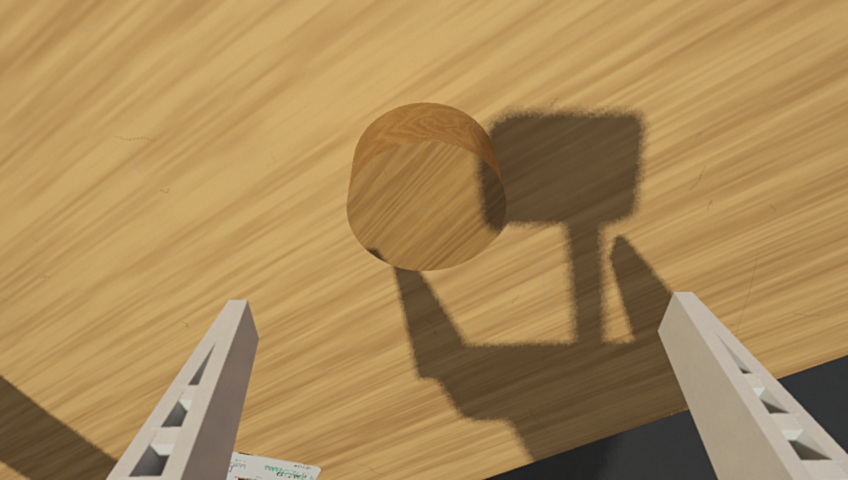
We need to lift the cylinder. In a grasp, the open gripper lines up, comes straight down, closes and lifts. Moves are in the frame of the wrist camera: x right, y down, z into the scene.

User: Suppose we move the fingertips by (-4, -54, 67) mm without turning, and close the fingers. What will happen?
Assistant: It slips out as the fingers close.
